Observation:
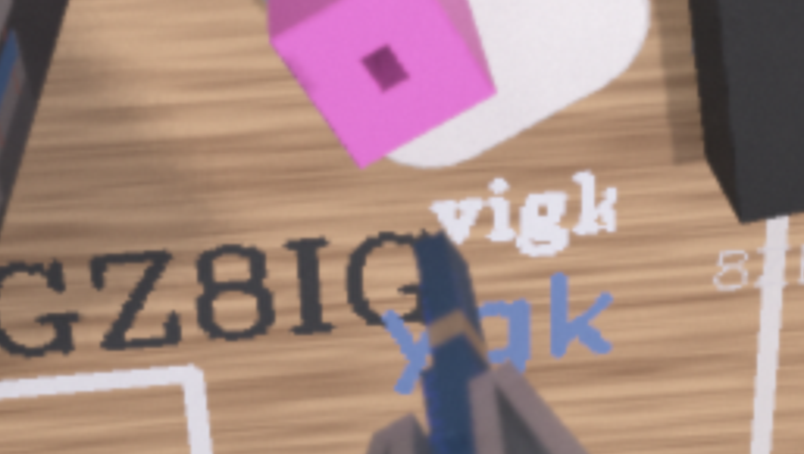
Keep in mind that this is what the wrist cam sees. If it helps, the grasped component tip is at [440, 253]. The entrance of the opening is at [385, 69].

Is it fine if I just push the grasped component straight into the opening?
No. Tilt the grasped component's rear end 2 deg towards the camera, pivoting on its tip. Shift the grasped component 2.1 mm left and 1.8 mm towards the camera. Then push it straight in.
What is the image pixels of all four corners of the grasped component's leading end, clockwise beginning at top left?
[412, 243], [442, 227], [468, 262], [437, 278]
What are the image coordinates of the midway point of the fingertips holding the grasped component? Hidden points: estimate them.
[468, 438]
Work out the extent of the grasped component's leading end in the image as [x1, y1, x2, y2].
[412, 227, 468, 278]
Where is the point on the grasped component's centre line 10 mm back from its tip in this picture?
[456, 335]
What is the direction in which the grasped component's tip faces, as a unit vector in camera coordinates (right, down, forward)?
[-0.07, -0.39, 0.92]
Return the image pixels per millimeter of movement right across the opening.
9.5
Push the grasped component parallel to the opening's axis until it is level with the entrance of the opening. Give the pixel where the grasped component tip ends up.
[406, 80]
